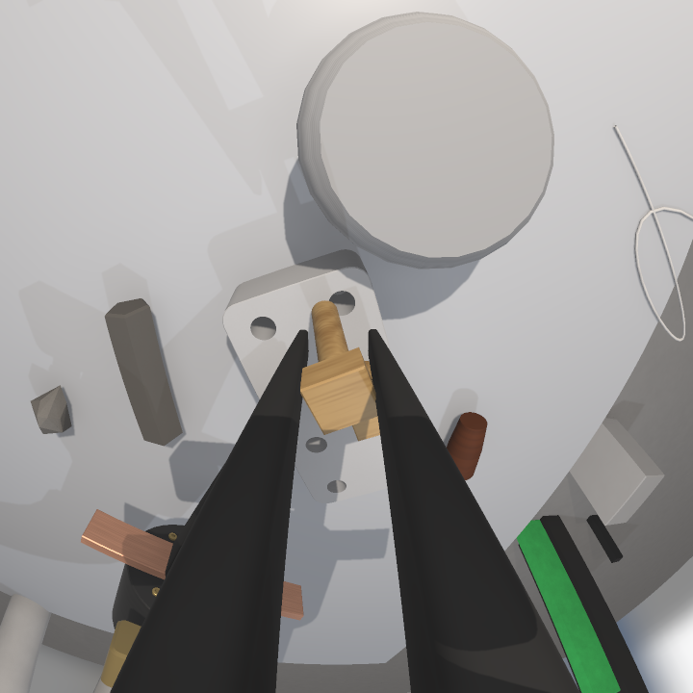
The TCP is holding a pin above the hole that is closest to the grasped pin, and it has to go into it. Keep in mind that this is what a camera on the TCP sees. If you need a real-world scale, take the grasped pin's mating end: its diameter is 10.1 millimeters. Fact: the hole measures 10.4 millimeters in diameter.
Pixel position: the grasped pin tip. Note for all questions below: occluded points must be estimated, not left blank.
[324, 310]
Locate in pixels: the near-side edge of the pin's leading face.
[322, 302]
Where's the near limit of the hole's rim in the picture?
[340, 291]
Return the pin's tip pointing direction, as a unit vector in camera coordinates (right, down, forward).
[-0.14, -0.51, 0.85]
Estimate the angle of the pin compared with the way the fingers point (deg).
9°
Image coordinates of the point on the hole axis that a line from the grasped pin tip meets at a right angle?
[342, 305]
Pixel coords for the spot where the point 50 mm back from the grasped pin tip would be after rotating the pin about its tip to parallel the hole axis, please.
[331, 383]
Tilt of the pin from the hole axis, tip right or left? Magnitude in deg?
Left, 2°
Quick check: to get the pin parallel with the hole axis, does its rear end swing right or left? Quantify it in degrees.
Left, 2°
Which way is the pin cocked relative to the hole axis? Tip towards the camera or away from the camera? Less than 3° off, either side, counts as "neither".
Towards
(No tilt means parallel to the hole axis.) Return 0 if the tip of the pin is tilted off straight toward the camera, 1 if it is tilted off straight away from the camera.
0
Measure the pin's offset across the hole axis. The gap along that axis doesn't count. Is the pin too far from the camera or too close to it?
Too far from the camera, by 1.0 mm.
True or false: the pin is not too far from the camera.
False
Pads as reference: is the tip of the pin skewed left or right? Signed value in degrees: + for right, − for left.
-7
